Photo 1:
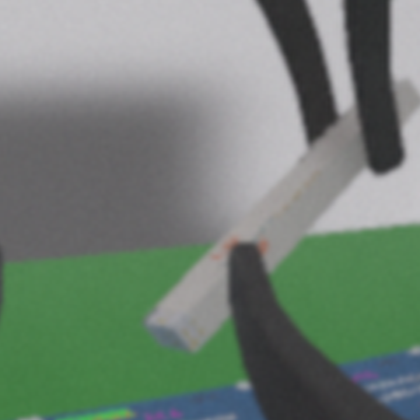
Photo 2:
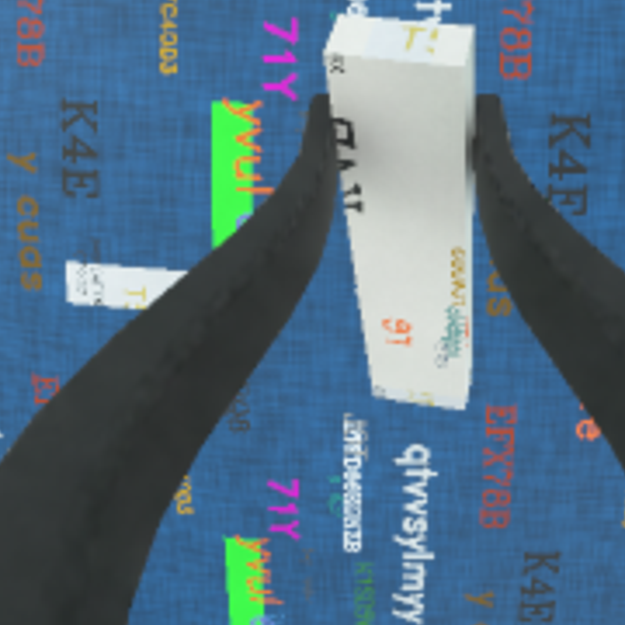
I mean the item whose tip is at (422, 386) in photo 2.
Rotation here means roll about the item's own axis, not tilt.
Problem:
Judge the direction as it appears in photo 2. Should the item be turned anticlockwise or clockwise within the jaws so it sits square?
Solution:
anticlockwise

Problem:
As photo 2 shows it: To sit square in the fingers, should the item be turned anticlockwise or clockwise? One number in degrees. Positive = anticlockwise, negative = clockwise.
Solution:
11.5

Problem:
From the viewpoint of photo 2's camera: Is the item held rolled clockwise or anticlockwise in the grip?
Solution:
clockwise

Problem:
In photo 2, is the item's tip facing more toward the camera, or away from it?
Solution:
away
